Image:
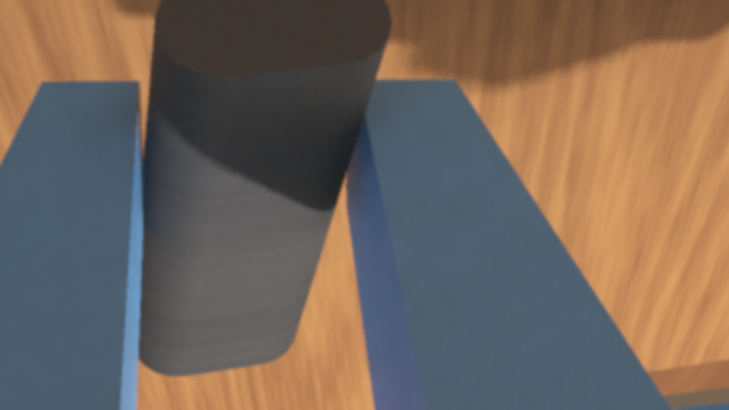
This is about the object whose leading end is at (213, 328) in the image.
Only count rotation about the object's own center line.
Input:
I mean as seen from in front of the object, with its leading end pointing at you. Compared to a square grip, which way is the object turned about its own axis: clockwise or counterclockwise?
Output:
Clockwise

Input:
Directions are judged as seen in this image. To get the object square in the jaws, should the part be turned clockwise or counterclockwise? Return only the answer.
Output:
Clockwise

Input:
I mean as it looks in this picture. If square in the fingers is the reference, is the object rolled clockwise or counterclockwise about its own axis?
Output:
Counterclockwise

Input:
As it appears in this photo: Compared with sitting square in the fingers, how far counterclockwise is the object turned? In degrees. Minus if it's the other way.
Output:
11
